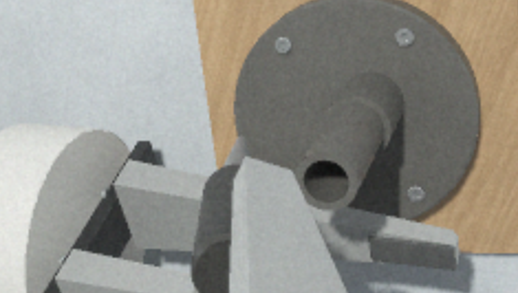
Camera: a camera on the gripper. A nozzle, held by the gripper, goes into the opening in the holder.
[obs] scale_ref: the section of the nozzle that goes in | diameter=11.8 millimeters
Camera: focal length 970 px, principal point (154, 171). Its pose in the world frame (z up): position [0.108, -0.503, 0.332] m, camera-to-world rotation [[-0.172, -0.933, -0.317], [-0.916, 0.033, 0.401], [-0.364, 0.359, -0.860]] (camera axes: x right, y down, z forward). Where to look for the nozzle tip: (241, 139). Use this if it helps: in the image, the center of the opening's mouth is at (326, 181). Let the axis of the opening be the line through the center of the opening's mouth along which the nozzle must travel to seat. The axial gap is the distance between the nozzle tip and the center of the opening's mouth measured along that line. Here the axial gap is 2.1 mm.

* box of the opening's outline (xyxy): [303, 160, 349, 202]
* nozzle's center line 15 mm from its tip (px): (239, 157)
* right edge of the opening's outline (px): (348, 184)
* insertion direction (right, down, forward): [0.36, -0.36, 0.86]
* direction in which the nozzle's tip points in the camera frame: [0.11, -0.33, 0.94]
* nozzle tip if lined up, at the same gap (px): (324, 184)
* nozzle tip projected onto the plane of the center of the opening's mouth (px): (243, 137)
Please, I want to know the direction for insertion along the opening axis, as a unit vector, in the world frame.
[0.00, 0.00, -1.00]
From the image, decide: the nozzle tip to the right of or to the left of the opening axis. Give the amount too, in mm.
left, 23.8 mm
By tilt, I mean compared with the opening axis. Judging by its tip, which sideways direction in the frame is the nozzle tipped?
Left
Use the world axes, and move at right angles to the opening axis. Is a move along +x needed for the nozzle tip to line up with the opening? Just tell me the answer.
no
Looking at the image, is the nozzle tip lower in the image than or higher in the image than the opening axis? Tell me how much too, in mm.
higher, 9.6 mm
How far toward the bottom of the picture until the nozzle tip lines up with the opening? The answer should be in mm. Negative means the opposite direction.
9.6
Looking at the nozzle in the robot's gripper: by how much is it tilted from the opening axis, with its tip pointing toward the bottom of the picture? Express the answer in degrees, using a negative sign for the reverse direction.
3
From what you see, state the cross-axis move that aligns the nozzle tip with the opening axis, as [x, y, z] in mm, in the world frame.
[-13.8, -21.6, 0.0]
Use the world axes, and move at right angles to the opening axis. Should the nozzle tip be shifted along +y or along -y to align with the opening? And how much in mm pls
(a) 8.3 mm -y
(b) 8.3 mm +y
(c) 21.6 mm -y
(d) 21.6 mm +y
c
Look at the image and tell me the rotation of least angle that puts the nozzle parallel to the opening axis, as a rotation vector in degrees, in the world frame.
[-16, -1, 0]
